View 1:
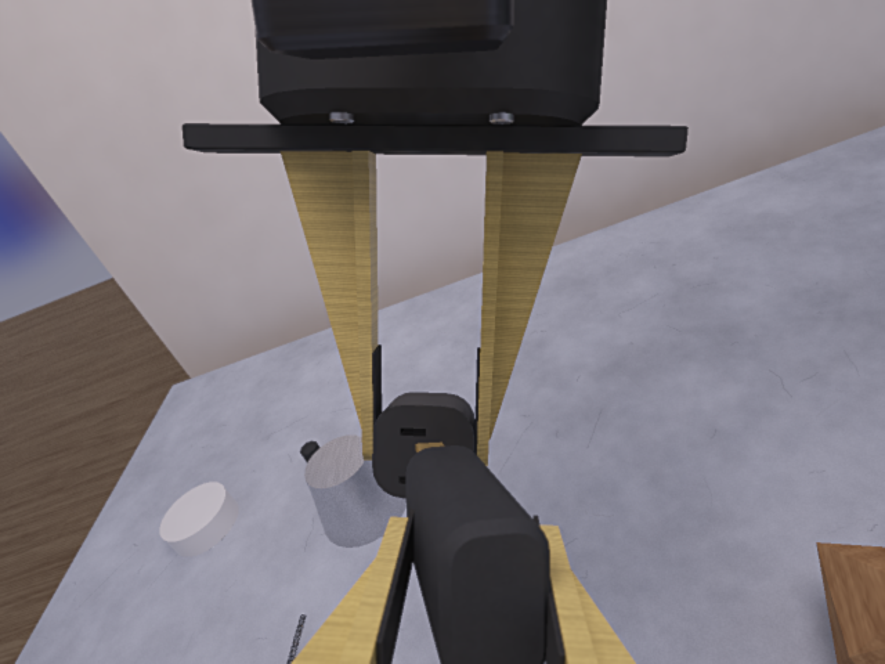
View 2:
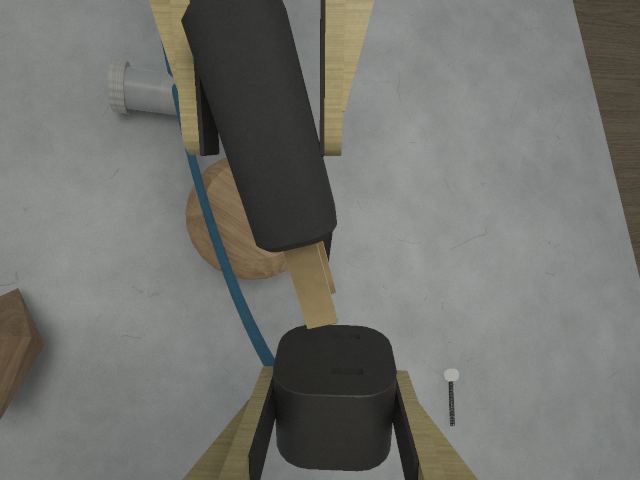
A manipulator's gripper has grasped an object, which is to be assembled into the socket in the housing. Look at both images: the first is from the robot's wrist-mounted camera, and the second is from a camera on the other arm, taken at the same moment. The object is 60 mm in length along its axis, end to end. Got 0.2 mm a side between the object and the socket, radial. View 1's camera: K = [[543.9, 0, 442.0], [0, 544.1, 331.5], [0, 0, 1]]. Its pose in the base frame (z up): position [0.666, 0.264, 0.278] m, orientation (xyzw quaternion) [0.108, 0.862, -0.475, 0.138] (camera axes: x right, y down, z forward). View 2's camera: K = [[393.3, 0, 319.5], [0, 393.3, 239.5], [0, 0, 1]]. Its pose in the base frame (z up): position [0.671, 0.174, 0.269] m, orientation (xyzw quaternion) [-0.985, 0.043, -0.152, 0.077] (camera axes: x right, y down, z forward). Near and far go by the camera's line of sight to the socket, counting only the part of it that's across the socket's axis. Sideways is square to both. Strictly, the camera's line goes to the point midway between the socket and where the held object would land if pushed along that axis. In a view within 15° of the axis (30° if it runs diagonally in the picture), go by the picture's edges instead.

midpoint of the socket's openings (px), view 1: (412, 456)
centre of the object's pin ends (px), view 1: (428, 471)
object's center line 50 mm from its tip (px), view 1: (480, 574)
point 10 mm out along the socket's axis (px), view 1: (407, 468)
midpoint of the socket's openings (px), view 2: (346, 352)
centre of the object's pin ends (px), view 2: (323, 309)
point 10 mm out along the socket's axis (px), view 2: (347, 314)
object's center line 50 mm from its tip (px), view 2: (253, 66)
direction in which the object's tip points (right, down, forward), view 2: [0.25, 0.91, 0.34]
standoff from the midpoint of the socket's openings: 10.9 mm
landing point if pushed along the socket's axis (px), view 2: (323, 350)
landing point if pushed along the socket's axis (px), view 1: (432, 459)
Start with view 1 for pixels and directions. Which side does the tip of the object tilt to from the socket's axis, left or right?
left
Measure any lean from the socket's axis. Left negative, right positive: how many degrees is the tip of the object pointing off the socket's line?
-13°
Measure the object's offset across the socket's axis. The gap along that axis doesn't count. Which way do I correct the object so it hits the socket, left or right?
left
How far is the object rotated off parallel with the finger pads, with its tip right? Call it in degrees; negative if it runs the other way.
-14
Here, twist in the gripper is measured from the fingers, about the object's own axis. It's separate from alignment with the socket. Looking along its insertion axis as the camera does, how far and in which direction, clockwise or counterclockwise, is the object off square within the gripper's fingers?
It's 2° counterclockwise off square in the fingers.
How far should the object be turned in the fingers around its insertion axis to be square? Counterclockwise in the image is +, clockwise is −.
-2°
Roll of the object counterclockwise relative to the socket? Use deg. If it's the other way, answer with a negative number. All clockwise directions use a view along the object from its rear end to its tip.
2
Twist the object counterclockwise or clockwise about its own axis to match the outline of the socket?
clockwise
